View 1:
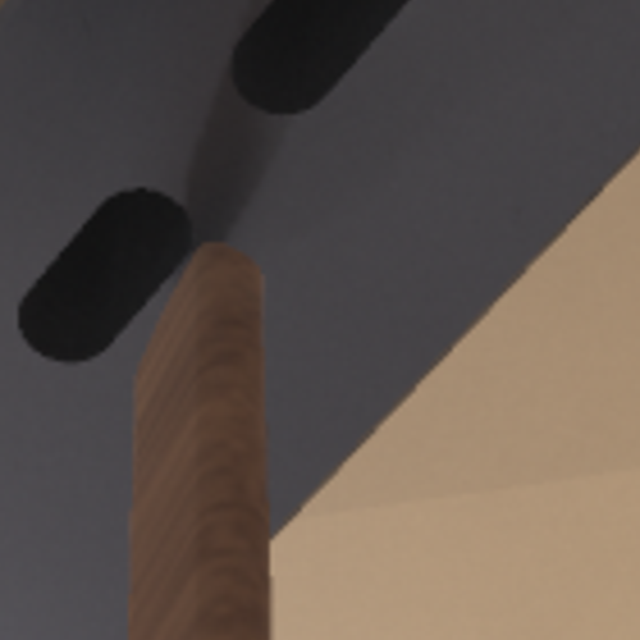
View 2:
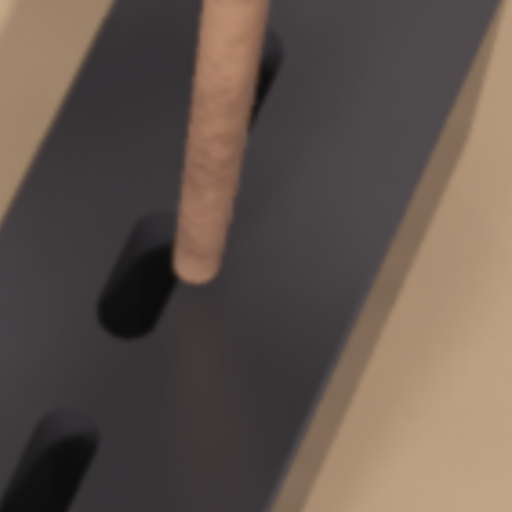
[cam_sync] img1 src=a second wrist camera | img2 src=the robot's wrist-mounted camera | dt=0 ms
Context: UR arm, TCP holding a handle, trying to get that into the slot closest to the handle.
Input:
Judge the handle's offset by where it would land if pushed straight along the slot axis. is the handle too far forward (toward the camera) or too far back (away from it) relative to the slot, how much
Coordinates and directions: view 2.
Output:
too far back, 2 mm
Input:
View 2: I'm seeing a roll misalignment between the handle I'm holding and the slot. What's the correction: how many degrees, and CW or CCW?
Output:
11° CW
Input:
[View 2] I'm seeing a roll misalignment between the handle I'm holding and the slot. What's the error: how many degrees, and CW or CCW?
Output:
11° CCW
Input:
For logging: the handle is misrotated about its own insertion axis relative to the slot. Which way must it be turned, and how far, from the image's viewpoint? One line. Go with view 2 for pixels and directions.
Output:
clockwise 11 degrees
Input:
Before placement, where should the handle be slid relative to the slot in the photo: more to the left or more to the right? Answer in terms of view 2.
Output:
It should be slid more to the left.
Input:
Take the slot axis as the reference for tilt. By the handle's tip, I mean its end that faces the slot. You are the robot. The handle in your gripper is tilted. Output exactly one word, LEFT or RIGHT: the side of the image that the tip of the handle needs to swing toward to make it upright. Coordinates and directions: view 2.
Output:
RIGHT
